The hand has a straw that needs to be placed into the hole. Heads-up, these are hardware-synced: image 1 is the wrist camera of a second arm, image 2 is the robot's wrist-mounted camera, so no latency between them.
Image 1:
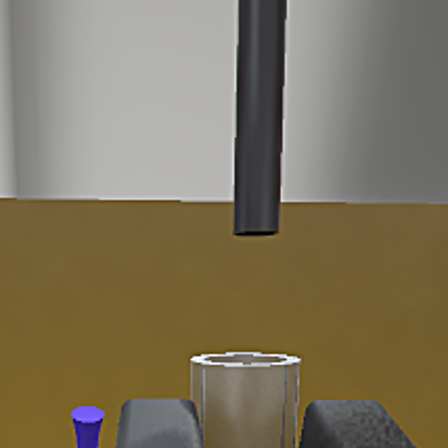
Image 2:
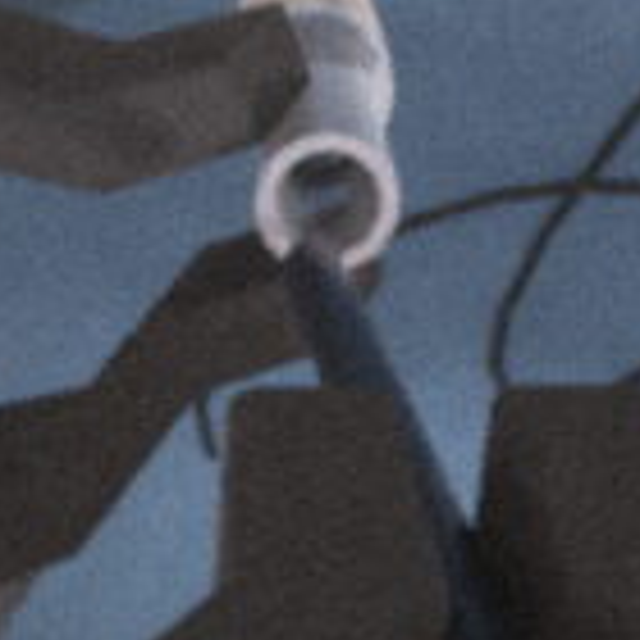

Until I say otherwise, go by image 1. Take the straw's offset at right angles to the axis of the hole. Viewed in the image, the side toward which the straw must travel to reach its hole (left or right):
Left

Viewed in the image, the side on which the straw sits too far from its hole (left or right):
Right

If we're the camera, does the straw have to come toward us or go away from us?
away from us

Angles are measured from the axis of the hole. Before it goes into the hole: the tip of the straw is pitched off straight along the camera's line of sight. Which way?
Toward the lens
